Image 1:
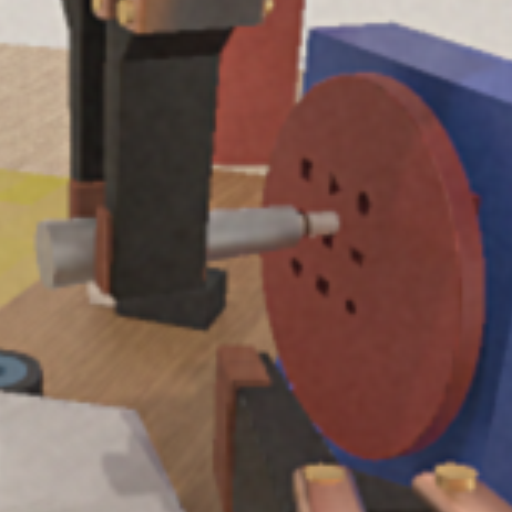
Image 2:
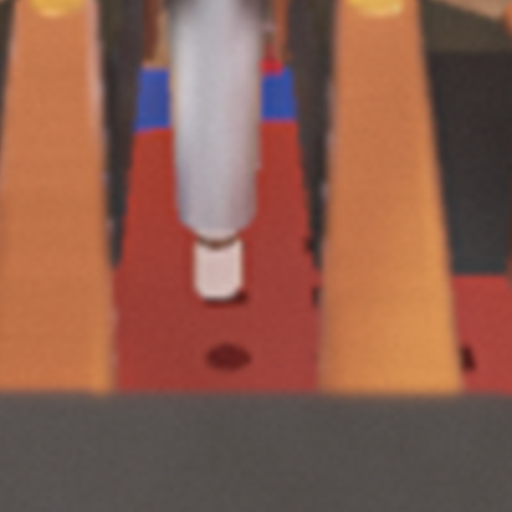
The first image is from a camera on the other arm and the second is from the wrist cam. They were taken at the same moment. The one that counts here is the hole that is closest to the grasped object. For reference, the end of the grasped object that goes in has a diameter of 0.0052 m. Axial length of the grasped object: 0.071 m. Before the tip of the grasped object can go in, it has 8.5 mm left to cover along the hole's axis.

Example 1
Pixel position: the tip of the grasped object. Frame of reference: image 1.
(333, 222)

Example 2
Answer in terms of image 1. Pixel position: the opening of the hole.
(363, 204)

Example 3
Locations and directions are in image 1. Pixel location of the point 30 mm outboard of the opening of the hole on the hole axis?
(248, 216)

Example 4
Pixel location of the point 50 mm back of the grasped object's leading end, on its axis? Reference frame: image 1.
(134, 245)

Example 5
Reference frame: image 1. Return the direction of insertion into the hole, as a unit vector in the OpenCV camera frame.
[0.96, -0.14, 0.25]

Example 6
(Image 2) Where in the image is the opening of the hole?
(227, 357)

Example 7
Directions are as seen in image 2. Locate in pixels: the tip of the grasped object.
(216, 287)

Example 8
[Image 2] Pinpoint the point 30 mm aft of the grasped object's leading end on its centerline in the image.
(215, 77)

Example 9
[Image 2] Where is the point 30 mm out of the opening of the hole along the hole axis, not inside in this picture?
(227, 150)

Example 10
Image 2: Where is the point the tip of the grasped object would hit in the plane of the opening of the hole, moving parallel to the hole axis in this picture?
(216, 342)

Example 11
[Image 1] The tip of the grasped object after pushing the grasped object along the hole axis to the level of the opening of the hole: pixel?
(364, 218)

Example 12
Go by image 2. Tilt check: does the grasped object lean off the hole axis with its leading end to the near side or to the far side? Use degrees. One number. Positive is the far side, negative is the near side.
0
